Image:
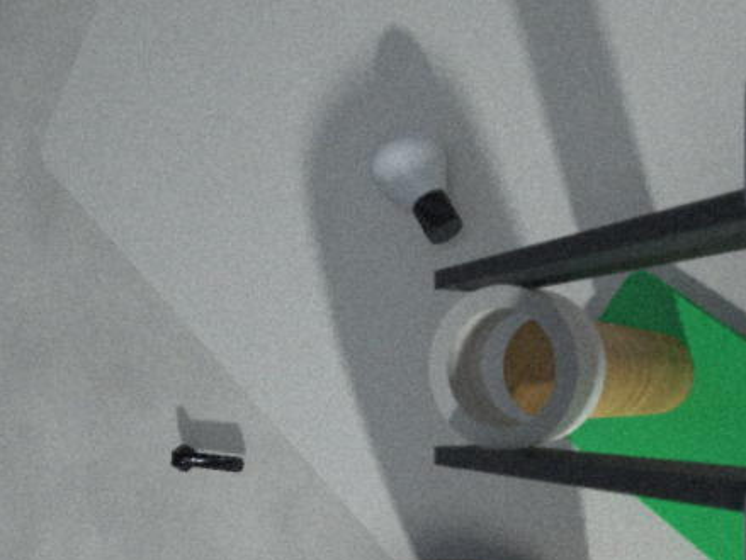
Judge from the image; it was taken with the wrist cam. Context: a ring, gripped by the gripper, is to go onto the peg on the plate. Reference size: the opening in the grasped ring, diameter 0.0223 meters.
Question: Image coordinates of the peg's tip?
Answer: (550, 366)
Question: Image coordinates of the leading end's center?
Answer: (531, 366)
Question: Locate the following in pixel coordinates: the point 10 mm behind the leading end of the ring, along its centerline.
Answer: (509, 367)
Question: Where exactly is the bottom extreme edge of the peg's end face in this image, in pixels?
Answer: (546, 420)
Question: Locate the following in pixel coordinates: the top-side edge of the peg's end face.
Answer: (554, 313)
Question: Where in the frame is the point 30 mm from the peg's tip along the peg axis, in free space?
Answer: (478, 362)
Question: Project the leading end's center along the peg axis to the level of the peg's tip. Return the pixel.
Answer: (544, 367)
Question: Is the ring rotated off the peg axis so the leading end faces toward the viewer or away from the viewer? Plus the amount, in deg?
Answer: 1° away
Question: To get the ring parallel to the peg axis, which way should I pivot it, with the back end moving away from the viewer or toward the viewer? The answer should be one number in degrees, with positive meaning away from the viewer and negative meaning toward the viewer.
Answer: 1
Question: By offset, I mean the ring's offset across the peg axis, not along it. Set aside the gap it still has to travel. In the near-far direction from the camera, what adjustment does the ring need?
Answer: Move it nearer the camera.
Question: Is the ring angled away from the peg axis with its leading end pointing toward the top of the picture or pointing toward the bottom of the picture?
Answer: up
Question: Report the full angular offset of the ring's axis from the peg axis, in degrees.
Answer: 3
